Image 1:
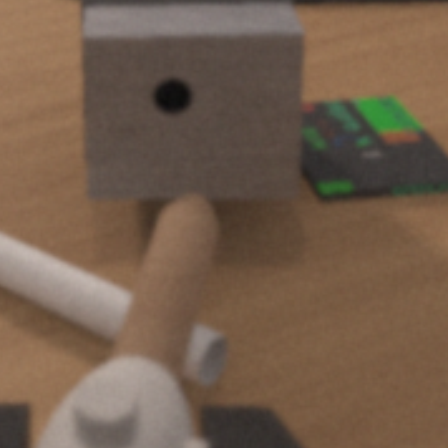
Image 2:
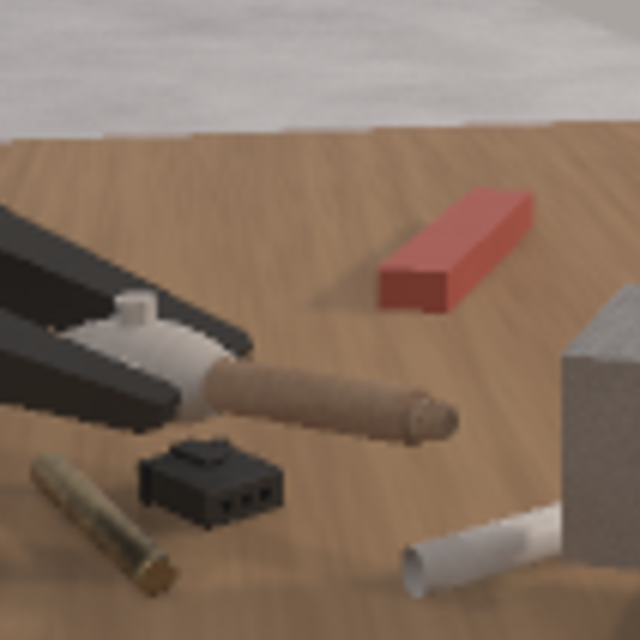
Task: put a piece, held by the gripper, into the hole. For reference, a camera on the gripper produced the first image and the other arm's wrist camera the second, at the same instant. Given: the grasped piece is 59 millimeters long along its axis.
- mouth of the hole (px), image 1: (172, 96)
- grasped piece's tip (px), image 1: (194, 206)
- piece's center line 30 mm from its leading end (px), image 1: (146, 366)
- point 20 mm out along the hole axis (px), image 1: (182, 168)
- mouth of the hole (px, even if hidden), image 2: (600, 382)
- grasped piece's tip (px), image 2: (450, 423)
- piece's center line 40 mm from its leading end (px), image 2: (183, 378)
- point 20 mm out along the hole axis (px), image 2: (436, 368)
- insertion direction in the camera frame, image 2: [0.98, 0.07, -0.20]
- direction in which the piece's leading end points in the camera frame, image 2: [0.91, 0.11, -0.41]
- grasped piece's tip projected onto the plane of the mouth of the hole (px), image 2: (596, 436)
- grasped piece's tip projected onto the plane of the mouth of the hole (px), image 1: (184, 138)

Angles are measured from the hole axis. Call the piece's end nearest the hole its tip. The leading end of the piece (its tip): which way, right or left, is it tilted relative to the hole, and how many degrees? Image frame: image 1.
Right, 13.2°

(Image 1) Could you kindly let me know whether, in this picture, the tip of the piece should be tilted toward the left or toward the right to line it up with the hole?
The tip should be tilted toward the left.

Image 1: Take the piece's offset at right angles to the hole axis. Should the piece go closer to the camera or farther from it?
Closer

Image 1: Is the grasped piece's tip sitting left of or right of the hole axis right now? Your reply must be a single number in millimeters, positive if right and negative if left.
1

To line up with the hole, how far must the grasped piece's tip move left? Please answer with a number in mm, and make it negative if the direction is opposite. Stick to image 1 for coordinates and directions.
1
